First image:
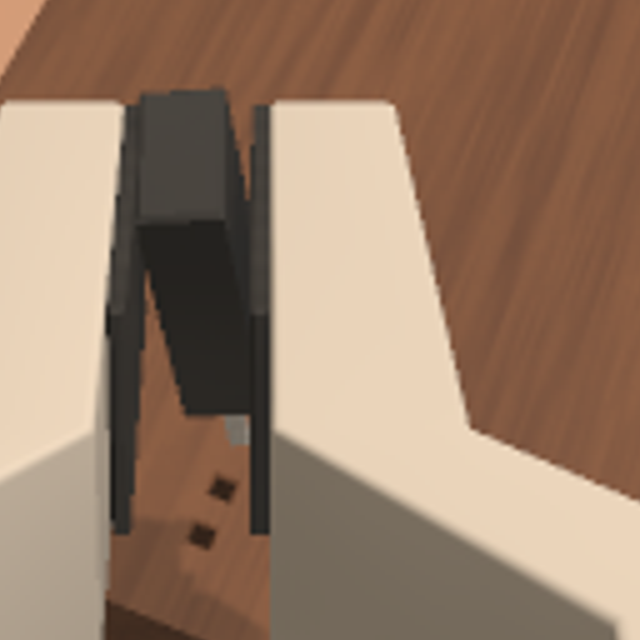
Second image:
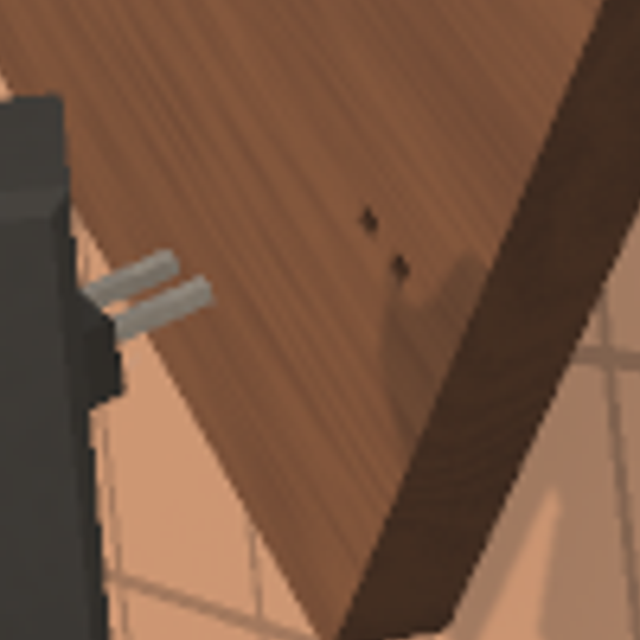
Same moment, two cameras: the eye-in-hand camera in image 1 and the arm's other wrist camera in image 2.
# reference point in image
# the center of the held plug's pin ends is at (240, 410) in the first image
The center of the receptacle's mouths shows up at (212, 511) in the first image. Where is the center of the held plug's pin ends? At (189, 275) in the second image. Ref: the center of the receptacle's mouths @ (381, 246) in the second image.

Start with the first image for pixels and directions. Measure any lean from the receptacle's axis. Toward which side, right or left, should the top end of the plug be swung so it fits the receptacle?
right

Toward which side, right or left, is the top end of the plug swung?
left

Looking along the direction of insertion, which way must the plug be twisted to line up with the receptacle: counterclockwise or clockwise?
clockwise

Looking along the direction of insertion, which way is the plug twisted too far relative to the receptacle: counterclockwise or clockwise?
counterclockwise

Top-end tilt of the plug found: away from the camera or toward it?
The top end is tilted 5° toward the camera.

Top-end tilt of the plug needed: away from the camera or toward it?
The top end needs tilting 5° away from the camera.
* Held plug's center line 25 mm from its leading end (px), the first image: (182, 163)
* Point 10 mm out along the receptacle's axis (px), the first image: (235, 425)
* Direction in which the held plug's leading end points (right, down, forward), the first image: [0.11, 0.66, 0.75]
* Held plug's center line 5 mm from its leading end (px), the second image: (106, 312)
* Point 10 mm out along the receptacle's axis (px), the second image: (216, 272)
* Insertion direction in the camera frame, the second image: [0.92, -0.10, 0.38]
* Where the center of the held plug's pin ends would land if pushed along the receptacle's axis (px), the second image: (381, 245)
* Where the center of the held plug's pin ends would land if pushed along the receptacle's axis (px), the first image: (212, 509)
